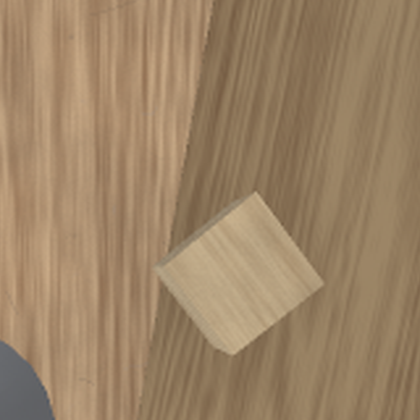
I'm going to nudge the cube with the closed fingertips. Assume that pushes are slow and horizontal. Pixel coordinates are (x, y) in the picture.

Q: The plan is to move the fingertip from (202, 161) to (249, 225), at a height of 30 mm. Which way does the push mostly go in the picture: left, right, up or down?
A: down

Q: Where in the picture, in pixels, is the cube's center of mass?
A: (232, 275)

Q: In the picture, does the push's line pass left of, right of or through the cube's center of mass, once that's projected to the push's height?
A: Right of it

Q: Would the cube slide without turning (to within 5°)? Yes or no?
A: No
